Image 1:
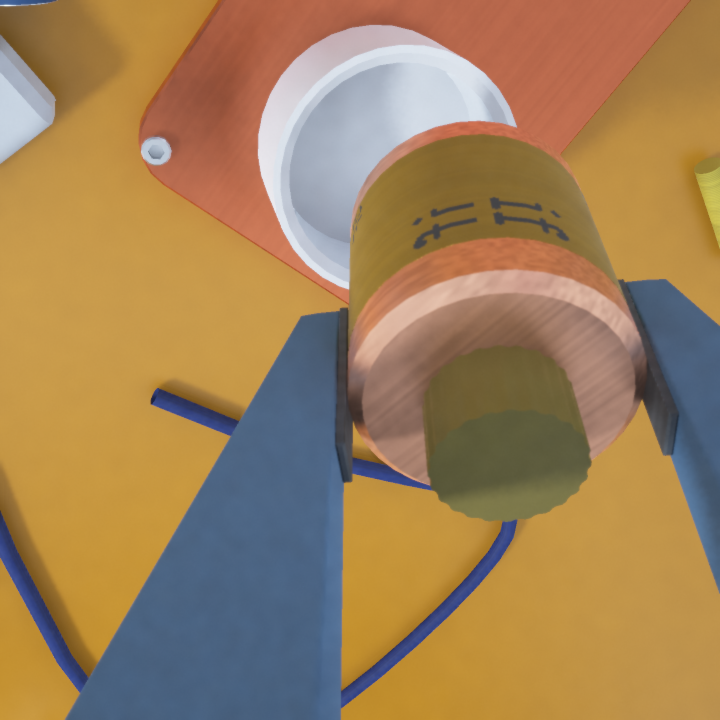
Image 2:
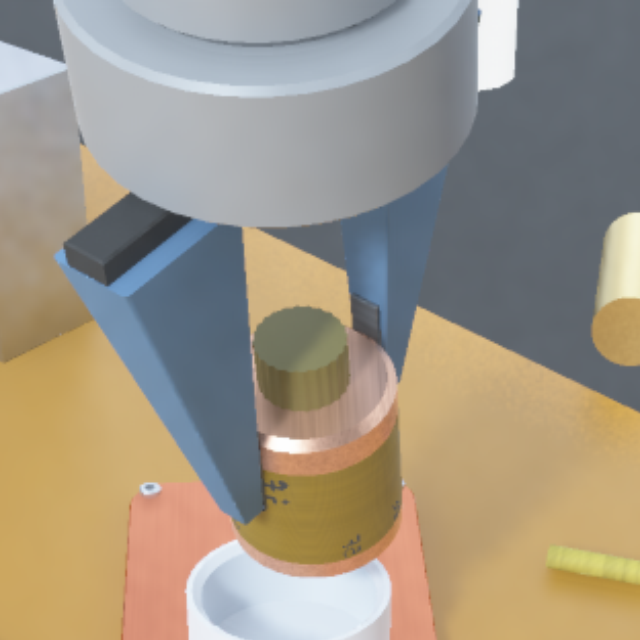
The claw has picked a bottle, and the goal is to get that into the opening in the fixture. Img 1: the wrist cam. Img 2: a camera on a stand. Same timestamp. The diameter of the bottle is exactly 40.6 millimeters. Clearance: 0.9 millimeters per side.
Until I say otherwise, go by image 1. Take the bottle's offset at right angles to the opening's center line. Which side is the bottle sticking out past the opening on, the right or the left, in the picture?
right

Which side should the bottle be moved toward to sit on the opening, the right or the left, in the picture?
left

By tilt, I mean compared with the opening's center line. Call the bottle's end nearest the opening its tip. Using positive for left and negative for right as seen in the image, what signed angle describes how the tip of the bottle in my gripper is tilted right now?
-13°

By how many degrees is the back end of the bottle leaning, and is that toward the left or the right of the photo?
13°, toward the left.

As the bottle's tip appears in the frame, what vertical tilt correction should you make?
Tip tilted down

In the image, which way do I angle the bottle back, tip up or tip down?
Tip down

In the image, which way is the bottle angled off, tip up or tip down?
Tip up

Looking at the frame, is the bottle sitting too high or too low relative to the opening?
Too low
